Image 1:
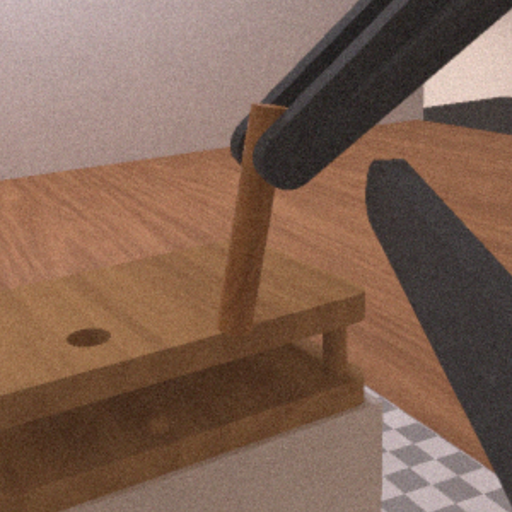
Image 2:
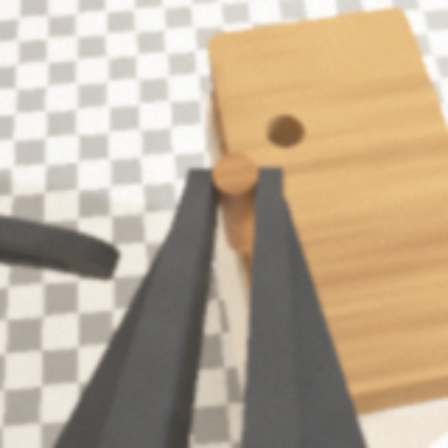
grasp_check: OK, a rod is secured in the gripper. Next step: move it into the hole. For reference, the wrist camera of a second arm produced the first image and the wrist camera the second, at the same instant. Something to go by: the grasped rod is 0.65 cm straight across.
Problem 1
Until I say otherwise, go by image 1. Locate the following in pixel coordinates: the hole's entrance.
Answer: (88, 337)

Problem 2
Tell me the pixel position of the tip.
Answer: (233, 328)

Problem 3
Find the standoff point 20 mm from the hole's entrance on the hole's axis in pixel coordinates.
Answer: (78, 235)

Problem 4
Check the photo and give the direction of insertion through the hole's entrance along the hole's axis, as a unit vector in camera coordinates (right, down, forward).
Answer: [0.08, 0.96, 0.27]

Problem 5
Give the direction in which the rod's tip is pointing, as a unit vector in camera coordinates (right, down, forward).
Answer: [-0.12, 0.96, 0.24]

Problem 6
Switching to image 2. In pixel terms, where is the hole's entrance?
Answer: (285, 131)

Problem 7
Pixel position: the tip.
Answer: (241, 237)

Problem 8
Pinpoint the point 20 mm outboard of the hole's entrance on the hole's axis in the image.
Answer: (290, 73)

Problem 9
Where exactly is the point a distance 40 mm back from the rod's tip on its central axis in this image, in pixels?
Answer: (235, 175)

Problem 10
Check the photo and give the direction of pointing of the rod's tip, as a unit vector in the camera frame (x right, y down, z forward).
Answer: [0.01, 0.25, 0.97]

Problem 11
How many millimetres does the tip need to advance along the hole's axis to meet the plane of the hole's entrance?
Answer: 0.8 mm

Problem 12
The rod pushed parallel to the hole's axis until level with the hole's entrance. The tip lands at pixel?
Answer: (241, 239)

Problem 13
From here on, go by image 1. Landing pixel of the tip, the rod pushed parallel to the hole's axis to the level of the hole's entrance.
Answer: (233, 332)

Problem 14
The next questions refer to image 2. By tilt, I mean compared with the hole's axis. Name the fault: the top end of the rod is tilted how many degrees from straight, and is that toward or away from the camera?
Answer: 11 degrees toward the camera

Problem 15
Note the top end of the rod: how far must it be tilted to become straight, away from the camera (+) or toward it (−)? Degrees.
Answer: 11°

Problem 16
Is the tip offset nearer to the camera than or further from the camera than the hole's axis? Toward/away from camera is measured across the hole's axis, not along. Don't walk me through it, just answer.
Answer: Nearer

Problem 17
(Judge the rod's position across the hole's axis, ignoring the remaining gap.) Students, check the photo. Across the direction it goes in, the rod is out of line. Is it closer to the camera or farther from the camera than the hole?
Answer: Closer
